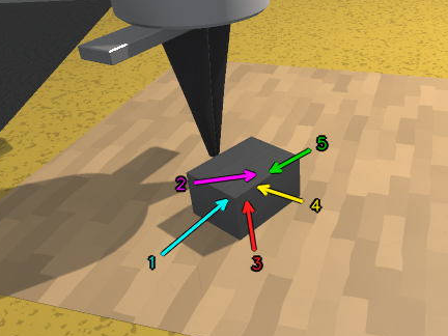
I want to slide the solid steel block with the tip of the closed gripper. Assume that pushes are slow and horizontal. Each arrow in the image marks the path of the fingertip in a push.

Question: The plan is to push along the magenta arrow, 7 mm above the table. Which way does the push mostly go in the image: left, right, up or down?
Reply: right

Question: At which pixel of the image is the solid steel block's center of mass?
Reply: (246, 184)

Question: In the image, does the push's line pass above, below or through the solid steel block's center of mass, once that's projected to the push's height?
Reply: Above it

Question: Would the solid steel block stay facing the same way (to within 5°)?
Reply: No.
